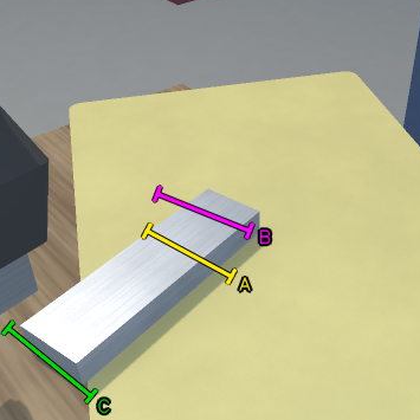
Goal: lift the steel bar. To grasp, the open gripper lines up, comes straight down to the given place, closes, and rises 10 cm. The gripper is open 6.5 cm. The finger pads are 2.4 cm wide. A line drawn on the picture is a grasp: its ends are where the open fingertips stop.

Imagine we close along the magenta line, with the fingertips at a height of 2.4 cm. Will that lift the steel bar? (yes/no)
no
